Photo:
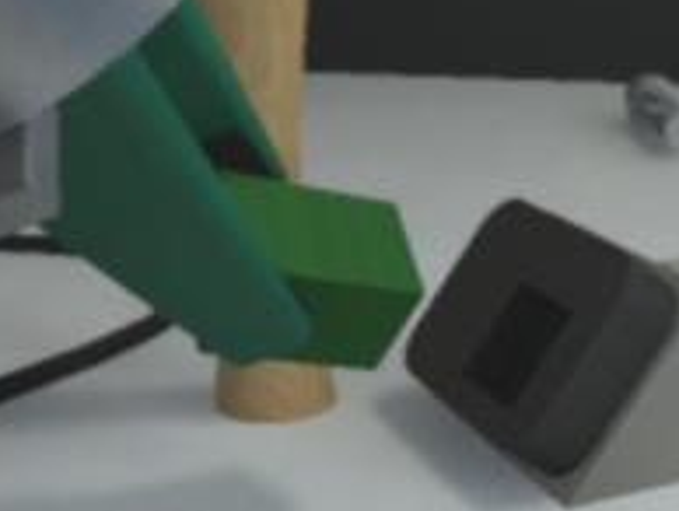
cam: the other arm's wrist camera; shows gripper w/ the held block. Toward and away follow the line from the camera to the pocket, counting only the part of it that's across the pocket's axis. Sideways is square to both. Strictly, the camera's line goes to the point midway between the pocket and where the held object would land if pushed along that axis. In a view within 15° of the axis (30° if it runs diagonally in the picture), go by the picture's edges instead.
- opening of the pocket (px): (514, 344)
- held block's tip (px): (387, 287)
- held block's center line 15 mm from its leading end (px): (315, 277)
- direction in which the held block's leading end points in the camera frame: [0.79, 0.04, 0.61]
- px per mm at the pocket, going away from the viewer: 2.5
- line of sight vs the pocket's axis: 58°
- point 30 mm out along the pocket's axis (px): (403, 271)
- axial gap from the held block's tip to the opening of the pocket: 31 mm
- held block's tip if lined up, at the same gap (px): (399, 269)
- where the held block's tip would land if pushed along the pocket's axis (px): (503, 361)

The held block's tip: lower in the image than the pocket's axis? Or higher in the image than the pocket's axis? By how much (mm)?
lower, 4 mm

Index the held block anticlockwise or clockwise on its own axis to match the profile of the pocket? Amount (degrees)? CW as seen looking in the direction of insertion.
anticlockwise, 32°

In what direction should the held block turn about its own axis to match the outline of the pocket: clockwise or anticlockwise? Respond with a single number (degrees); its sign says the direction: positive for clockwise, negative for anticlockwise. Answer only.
-32

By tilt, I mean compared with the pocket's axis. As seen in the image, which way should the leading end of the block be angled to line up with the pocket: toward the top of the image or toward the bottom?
bottom
